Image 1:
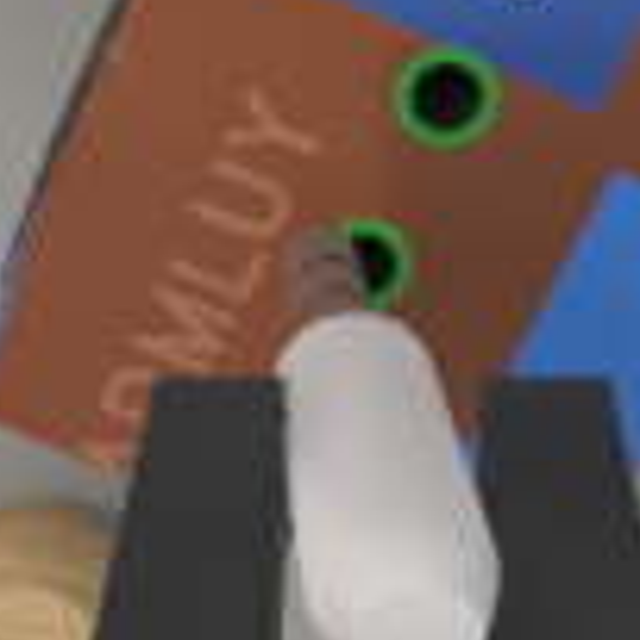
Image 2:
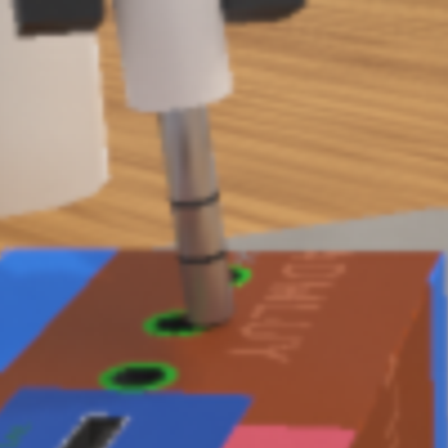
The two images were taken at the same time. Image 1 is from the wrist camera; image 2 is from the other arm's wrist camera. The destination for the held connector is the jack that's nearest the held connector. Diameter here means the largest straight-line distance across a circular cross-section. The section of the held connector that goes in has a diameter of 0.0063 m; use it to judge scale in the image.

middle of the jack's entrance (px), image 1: (362, 265)
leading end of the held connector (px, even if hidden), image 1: (320, 251)
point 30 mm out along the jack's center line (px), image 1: (377, 402)
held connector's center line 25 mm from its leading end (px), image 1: (347, 360)
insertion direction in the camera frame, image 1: [-0.05, -0.26, 0.96]
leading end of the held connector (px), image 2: (211, 321)
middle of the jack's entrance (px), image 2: (180, 323)
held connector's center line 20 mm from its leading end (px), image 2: (190, 174)
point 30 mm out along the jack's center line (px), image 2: (162, 97)
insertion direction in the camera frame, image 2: [0.10, 0.91, 0.40]
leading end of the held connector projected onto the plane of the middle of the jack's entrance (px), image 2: (212, 323)
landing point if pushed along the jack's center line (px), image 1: (320, 250)
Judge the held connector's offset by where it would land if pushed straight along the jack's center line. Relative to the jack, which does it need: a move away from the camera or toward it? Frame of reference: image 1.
away
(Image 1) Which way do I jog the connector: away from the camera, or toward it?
away
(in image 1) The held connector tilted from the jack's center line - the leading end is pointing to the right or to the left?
left
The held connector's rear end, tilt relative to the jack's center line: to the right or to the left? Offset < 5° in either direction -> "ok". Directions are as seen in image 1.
ok
